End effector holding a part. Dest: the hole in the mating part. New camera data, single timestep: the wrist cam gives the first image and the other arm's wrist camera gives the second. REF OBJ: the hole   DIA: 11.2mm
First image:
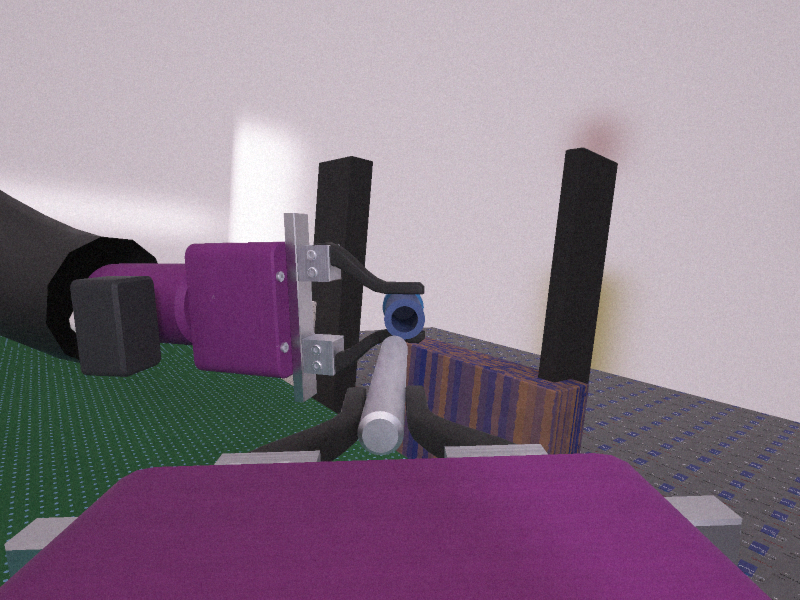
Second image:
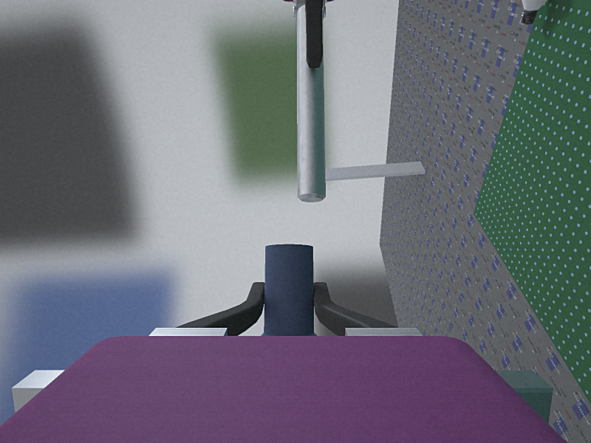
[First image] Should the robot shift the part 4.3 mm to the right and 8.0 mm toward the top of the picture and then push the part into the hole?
No. Tilt the part's tail end 2° to the right, pivoting on its tip. Then make that move, and guide it straight in.
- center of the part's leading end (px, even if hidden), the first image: [394, 347]
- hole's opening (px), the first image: [404, 319]
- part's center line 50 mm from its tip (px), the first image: [386, 394]
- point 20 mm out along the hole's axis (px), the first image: [405, 329]
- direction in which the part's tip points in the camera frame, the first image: [0.03, -0.14, 0.99]
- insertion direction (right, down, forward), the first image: [-0.01, -0.14, 0.99]
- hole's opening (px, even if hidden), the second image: [289, 246]
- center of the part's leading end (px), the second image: [311, 200]
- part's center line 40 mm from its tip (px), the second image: [310, 94]
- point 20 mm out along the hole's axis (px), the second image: [289, 193]
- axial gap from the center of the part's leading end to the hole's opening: 16.2 mm
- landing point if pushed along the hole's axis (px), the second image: [312, 245]
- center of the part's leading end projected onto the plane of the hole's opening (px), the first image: [394, 338]
